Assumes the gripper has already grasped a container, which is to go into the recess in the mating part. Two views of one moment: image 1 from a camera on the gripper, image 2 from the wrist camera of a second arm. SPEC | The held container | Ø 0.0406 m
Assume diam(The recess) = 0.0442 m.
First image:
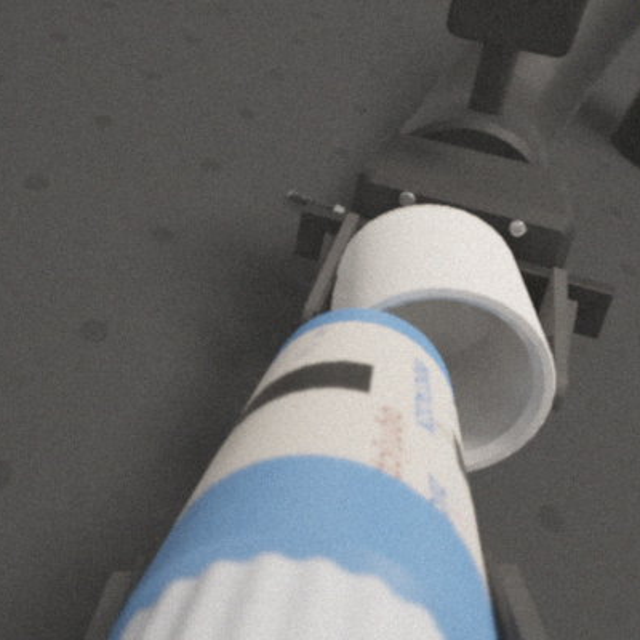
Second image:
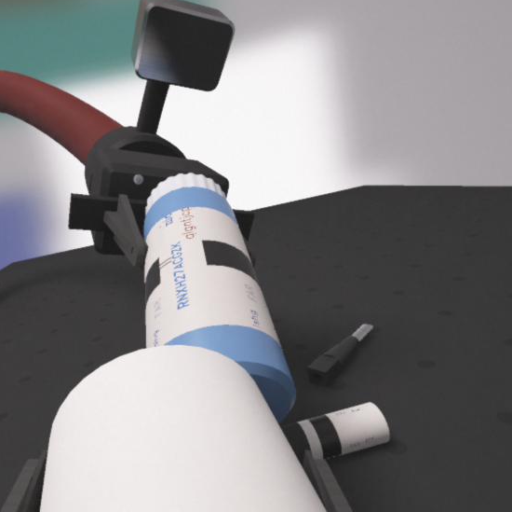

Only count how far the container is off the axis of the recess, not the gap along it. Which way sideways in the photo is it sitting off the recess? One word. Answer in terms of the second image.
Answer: right
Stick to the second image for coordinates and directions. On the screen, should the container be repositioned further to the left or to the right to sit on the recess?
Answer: It should be repositioned further to the left.
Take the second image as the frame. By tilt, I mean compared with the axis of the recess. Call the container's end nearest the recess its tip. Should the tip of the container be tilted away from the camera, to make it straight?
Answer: No
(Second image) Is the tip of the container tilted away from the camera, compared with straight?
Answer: Yes
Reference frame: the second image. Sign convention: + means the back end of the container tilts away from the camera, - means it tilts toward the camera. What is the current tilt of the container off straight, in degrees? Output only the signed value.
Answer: -15
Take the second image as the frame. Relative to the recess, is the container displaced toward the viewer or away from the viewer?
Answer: Away from the viewer
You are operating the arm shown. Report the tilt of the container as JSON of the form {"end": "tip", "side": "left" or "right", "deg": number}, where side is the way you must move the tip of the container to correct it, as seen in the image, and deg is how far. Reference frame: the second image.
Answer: {"end": "tip", "side": "right", "deg": 10}
